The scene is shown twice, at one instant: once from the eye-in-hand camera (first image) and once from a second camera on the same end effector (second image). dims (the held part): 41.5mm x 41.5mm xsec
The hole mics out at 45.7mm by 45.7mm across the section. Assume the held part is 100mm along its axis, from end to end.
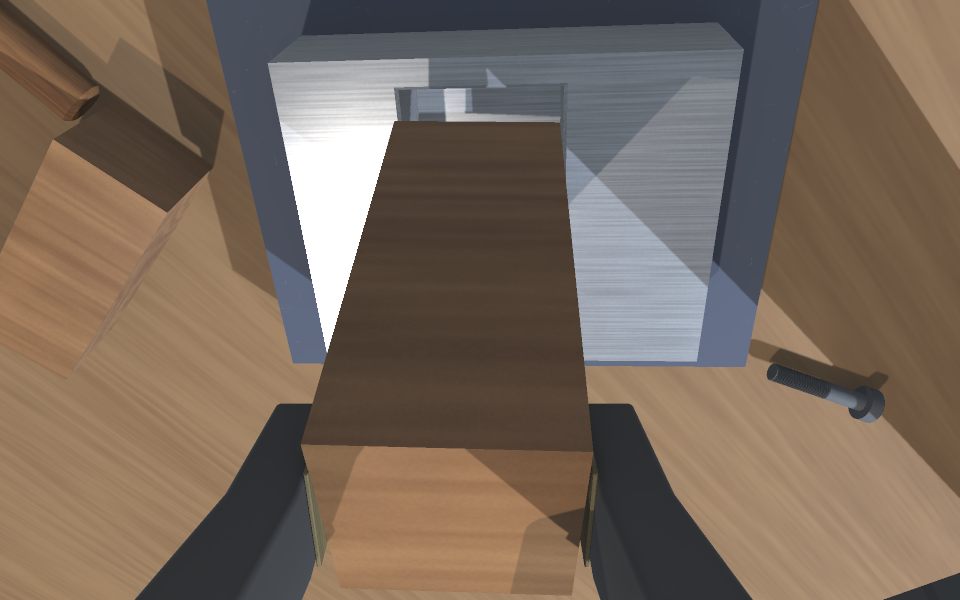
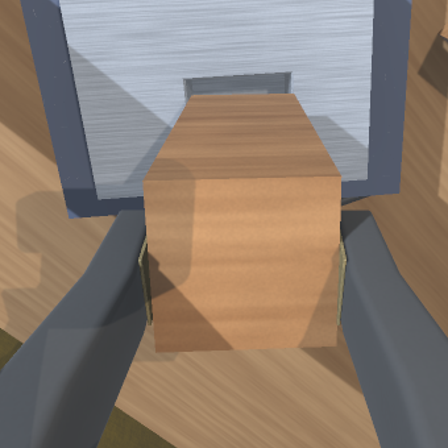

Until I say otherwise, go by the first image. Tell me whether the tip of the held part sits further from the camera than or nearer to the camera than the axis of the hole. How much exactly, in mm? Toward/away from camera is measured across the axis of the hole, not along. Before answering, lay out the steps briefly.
The first image: tip at (477, 192), hole at (483, 167)
The second image: tip at (244, 143), hole at (241, 126)
Let g be the gap along the axis, d the offset away from the first image's camera, and s the offset to the right in the first image
s ≈ -0.4 mm
In the first image it looks 6.9 mm out along the axis: 0.39 g + 0.92 d = 6.9
In the second image it looks 7.1 mm out along the axis: 0.36 g - 0.91 d - 0.2 s = 7.1
Solving: g = 18.6 mm, d = -0.4 mm
Final answer: nearer, 0.4 mm
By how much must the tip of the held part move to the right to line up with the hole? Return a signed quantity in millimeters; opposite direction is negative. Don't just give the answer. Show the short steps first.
Tip at (477, 192), hole at (483, 167)
Gap along the axis ≈ 18.5 mm
Pushed straight in, it lands at (482, 165)
Its miss has a component of 1.4 px to the left
Scale that way ≈ 3.43 px/mm
Offset = 1.4 / 3.43 = 0.4 mm
Final answer: 0.4
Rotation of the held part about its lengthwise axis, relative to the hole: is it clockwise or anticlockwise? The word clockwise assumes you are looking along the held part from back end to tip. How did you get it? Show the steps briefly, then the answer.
Across its tip, its midline runs from (401, 191) to (555, 193)
Matched to the hole, that would run from (401, 194) to (555, 190)
So it's rolled about 2° clockwise
Final answer: clockwise
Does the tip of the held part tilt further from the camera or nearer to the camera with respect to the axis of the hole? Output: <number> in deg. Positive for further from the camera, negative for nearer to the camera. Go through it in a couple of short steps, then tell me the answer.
If it were straight, the held part would be seen about 25° from end-on
It's seen about 32° from end-on
Its back end leans 32 - 25 = 7° further from the camera, so its tip points nearer to the camera
Final answer: -7
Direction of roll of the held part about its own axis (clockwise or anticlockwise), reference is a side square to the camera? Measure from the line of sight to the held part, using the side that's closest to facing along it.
anticlockwise
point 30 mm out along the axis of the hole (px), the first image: (475, 212)
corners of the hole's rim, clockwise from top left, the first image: (397, 91), (564, 86), (561, 236), (413, 237)
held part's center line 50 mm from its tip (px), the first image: (468, 317)
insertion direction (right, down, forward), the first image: [0.07, -0.54, 0.84]
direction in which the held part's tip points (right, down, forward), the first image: [0.04, -0.65, 0.76]
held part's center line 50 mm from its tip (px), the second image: (244, 186)
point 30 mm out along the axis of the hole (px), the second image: (244, 154)
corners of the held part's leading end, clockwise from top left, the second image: (191, 95), (294, 93), (293, 189), (196, 191)
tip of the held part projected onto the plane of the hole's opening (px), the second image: (242, 127)
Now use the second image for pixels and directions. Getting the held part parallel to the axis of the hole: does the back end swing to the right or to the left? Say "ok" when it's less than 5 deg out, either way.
ok
